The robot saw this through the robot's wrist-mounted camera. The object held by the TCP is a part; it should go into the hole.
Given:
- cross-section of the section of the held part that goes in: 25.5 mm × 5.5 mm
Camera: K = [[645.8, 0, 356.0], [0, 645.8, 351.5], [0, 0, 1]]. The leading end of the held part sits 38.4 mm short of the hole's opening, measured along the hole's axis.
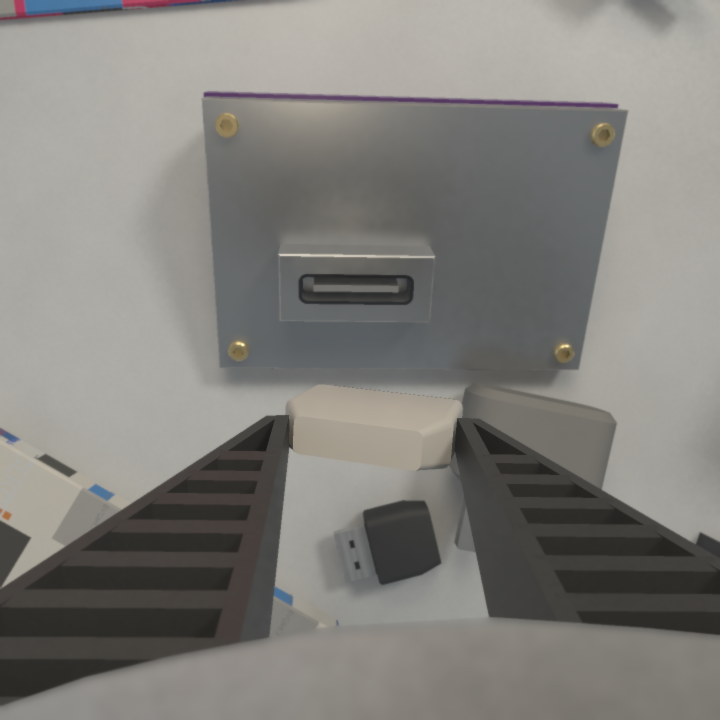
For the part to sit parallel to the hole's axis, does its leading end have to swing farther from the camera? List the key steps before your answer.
Leading end at (392,405)
20 mm back along its center line: (367,431)
If it were straight, that would be at (404,465)
The difference has a component of 33.8 px closer to the camera
At about 5.17 px/mm, that's 33.8 / 5.17 = 6.5 mm
Its back end leans asin(6.5 / 20) = 19° that way, so its leading end points farther from the camera
=> no

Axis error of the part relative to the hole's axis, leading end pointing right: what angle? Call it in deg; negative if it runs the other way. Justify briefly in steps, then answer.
Leading end at (392,405)
20 mm back along its center line: (367,431)
If it were straight, that would be at (404,465)
The difference has a component of 31.0 px left
At about 6.12 px/mm, that's 31.0 / 6.12 = 5.1 mm
Its back end leans asin(5.1 / 20) = 15° that way, so its leading end points right
=> 15

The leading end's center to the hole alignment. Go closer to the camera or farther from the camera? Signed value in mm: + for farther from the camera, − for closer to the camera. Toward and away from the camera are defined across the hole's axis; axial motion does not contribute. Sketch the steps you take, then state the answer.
Leading end at (392,405), hole at (356,289)
Gap along the axis ≈ 38.4 mm
Pushed straight in, it lands at (377,329)
Its miss has a component of 42.9 px farther from the camera
Scale that way ≈ 3.85 px/mm
Offset = 42.9 / 3.85 = 11.1 mm
=> -11.1
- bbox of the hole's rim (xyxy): [301, 277, 411, 301]
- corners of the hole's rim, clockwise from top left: (301,277), (411,278), (409,301), (302,300)
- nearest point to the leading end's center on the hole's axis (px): (365,357)
